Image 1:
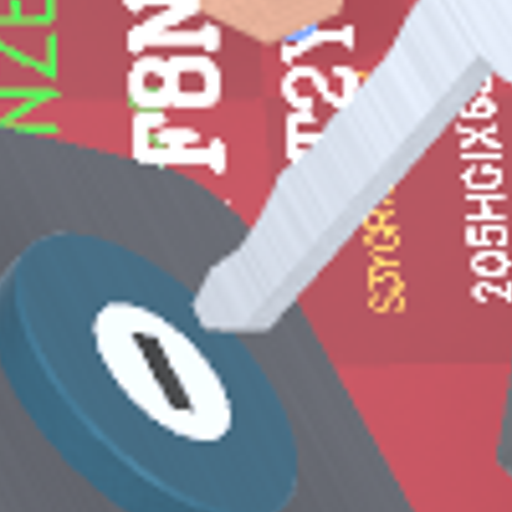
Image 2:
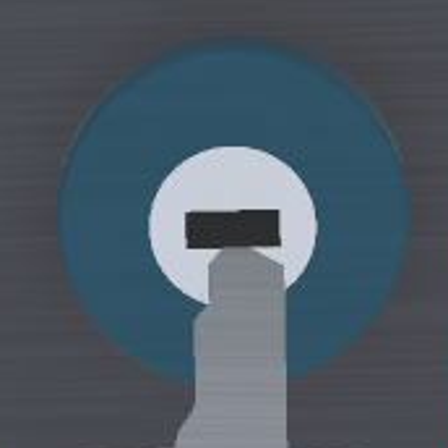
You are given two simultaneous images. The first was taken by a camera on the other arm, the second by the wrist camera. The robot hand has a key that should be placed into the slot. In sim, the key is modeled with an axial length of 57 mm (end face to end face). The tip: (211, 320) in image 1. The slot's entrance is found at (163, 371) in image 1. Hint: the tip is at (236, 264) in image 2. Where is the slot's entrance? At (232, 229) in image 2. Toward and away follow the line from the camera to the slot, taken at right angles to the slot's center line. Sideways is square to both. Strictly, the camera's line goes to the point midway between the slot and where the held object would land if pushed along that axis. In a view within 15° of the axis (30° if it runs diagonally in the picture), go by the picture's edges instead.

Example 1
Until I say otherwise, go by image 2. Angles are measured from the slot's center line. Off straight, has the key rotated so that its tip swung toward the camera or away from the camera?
Toward the camera
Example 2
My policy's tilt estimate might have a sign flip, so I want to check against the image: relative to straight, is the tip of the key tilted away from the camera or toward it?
The tip is tilted toward the camera.
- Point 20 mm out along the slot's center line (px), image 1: (334, 189)
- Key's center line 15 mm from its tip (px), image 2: (233, 358)
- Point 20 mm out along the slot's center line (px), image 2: (232, 334)
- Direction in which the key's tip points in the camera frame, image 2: [0.02, -0.60, 0.80]
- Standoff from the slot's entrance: 0.006 m
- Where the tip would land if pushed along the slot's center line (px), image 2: (236, 235)
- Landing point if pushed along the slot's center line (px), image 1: (160, 374)
